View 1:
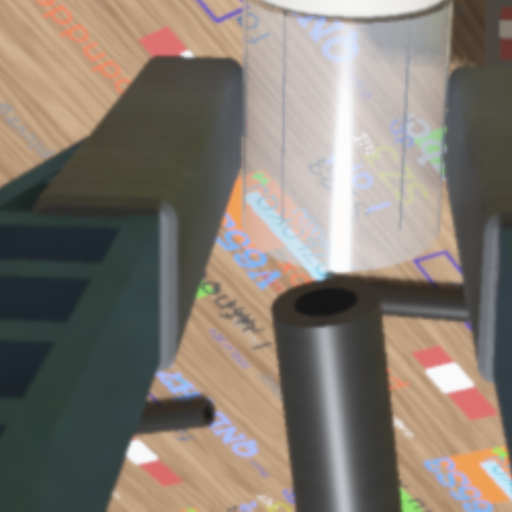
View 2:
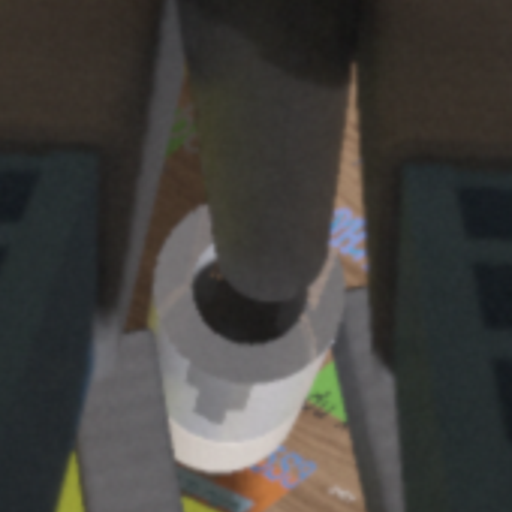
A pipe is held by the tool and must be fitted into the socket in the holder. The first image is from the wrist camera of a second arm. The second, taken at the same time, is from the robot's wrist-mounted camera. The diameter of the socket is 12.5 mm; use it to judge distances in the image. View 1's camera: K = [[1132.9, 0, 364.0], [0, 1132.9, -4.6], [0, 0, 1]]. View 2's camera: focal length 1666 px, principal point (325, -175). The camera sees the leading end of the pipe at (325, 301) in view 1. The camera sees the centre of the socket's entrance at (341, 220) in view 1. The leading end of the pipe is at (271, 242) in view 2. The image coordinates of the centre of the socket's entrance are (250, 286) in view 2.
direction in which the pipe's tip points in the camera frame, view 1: [-0.10, -0.98, -0.18]
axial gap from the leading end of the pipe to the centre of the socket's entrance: 10.1 mm
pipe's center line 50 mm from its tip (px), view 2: (270, 96)
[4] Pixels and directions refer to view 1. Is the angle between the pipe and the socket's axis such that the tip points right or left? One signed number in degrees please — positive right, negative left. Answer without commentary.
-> -7.5
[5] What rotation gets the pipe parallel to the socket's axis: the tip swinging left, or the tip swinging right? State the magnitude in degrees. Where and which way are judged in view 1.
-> right, 7.5 degrees
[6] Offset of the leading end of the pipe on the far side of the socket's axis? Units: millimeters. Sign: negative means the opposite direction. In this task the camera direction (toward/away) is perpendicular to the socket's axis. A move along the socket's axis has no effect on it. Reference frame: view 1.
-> +1.0
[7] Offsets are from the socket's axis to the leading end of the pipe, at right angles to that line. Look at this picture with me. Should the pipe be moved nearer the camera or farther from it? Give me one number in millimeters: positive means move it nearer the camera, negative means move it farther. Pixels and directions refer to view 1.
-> +1.0 mm
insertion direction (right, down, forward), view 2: [-0.13, 0.55, 0.82]
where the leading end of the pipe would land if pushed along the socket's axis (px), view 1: (328, 215)
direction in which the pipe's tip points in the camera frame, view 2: [-0.03, 0.44, 0.90]
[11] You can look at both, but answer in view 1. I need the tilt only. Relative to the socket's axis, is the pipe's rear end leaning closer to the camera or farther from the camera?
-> closer
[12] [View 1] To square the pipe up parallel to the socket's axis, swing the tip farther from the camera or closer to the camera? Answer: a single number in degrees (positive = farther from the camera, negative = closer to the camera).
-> -6.0
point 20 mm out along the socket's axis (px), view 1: (336, 387)
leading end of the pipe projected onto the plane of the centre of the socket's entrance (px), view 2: (261, 274)
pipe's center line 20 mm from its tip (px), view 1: (344, 471)
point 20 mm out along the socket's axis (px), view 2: (270, 219)
